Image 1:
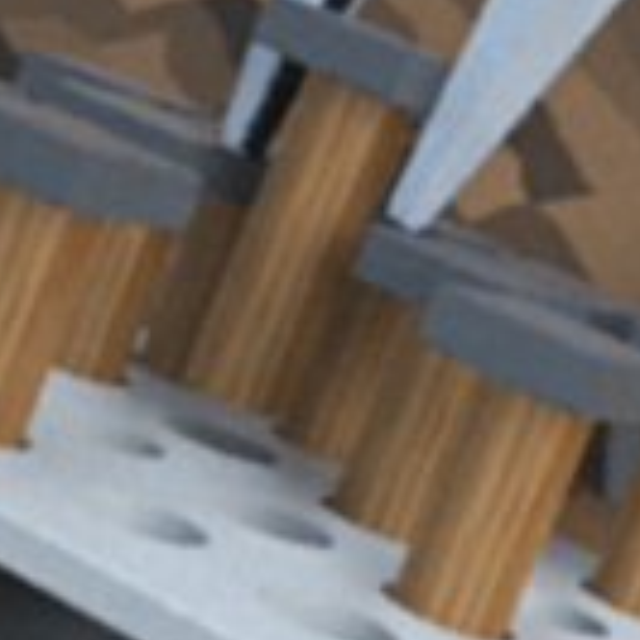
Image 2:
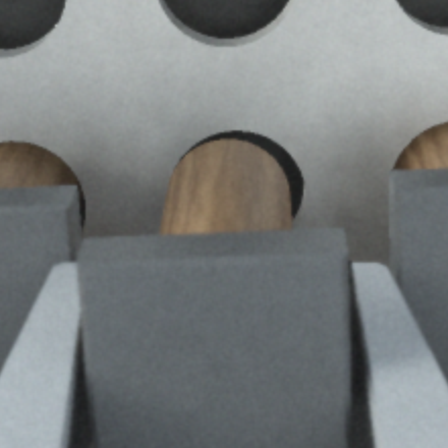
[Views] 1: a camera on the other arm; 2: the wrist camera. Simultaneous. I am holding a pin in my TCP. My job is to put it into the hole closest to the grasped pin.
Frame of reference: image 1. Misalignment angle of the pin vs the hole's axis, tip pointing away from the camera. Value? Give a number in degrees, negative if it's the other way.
0
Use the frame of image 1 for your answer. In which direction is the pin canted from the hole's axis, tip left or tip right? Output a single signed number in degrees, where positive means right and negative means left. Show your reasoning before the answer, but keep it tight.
Tip at (236, 397)
30 mm back along its center line: (326, 177)
If it were straight, that would be at (323, 175)
The difference has a component of 3.7 px right
At about 8.2 px/mm, that's 3.7 / 8.2 = 0.5 mm
Its rear end leans asin(0.5 / 30) = 1° that way, so its tip points left
Answer: -1
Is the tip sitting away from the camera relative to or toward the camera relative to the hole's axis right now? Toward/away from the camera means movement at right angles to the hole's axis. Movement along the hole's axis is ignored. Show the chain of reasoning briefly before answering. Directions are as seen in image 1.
Image 1: tip at (236, 397), hole at (221, 440)
Image 2: tip at (228, 199), hole at (236, 197)
Let g be the gap along the axis, d the offset away from image 1's camera, and s the offset to the right in image 1
s ≈ -0.2 mm
In image 1 it looks 5.8 mm out along the axis: 0.98 g + 0.19 d = 5.8
In image 2 it looks 0.1 mm out along the axis: 0.29 g + 0.79 d + 0.53 s = 0.1
Solving: g = 6.3 mm, d = -2.1 mm
Answer: Toward
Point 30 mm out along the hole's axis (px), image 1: (307, 221)
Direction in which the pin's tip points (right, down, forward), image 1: [-0.39, 0.91, 0.15]
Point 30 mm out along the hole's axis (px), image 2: (237, 289)
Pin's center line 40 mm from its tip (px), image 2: (220, 340)
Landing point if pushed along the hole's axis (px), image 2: (228, 183)
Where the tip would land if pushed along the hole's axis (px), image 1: (218, 443)
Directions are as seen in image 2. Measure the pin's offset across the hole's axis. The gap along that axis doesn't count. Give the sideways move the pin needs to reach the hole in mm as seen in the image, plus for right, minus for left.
+1.0 mm
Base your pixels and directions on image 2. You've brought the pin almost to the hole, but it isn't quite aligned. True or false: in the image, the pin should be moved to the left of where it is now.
False
